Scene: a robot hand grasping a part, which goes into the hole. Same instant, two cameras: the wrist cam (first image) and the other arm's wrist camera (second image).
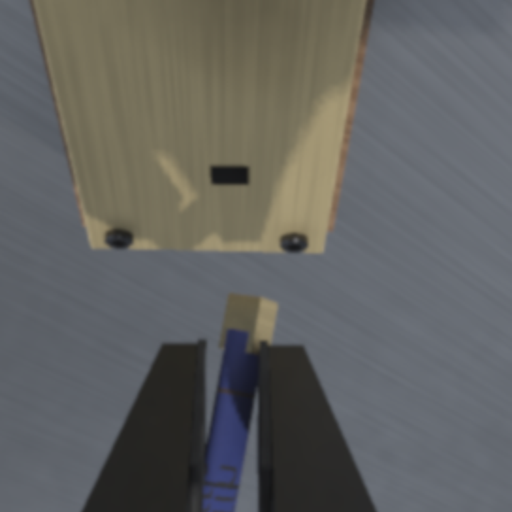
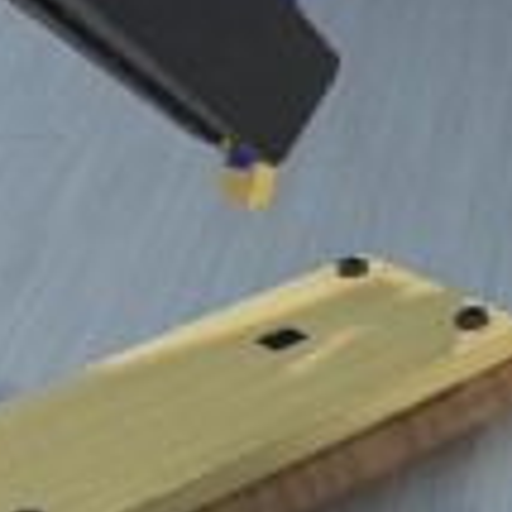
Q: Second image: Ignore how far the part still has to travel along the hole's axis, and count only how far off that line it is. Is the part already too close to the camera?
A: No
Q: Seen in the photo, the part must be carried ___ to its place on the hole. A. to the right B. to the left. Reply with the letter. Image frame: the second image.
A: A
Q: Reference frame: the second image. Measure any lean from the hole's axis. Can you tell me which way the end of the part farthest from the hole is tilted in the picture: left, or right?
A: Right
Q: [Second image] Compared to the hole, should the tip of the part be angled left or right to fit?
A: Right.
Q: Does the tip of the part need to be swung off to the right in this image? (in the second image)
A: Yes.
